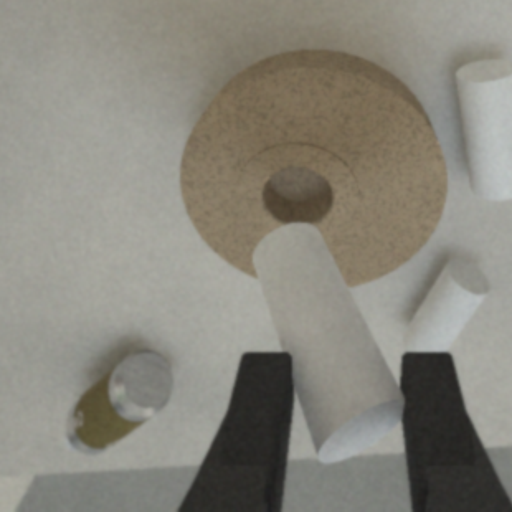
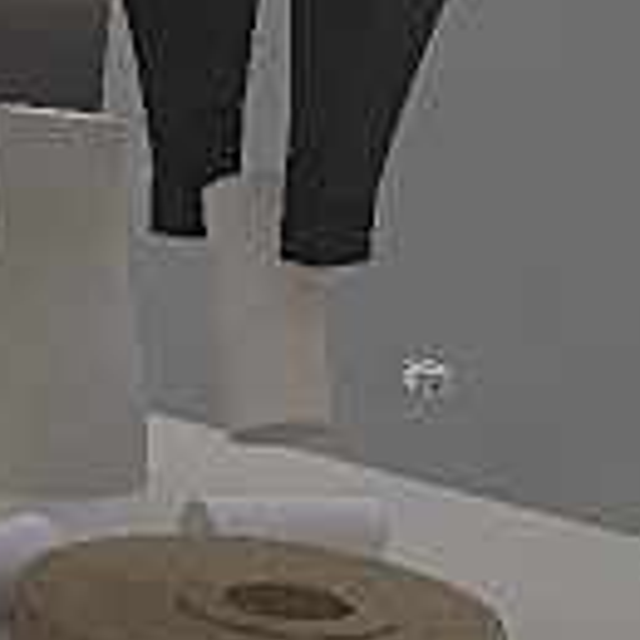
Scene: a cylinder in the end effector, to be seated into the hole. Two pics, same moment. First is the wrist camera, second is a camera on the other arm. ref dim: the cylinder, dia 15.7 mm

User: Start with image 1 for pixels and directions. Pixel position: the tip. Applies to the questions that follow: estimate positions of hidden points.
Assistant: [287, 249]
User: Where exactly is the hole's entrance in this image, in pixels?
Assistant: [297, 198]
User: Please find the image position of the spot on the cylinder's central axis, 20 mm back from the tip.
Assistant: [321, 330]
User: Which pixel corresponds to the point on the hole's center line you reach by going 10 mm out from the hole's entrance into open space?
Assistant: [294, 221]
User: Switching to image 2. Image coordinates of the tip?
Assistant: [281, 433]
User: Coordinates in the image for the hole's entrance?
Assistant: [288, 600]
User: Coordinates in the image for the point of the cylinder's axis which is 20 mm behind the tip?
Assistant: [266, 302]
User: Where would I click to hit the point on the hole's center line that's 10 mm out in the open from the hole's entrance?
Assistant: [295, 537]
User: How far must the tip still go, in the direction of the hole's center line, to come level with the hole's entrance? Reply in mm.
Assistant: 26 mm
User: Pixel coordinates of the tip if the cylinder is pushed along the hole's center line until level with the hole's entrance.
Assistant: [260, 604]
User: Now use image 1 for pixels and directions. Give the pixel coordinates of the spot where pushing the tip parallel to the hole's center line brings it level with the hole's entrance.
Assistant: [299, 181]
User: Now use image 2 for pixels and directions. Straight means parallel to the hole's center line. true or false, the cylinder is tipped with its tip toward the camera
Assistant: true
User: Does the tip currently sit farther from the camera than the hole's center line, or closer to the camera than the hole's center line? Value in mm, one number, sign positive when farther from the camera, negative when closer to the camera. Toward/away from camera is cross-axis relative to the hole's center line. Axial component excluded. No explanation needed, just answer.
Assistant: -4
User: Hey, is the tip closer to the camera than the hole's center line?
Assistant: yes
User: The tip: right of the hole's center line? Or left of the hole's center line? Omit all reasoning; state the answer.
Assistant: left
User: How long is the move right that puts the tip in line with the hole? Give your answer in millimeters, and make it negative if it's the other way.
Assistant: 4
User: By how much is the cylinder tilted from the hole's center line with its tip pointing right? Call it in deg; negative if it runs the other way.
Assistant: 13
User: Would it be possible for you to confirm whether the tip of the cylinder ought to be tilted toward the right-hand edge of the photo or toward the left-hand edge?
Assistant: It ought to be tilted toward the left-hand edge.
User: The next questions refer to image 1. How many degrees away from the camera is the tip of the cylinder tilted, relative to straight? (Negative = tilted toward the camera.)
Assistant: -5°
